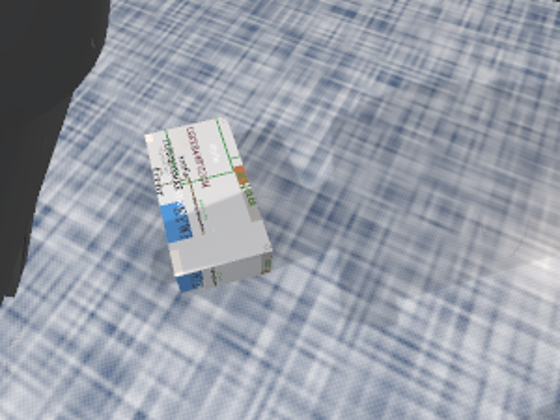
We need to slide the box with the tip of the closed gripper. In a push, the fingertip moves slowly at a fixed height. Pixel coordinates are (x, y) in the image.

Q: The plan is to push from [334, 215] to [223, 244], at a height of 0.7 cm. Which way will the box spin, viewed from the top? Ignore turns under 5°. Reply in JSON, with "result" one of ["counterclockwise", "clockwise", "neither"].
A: {"result": "clockwise"}
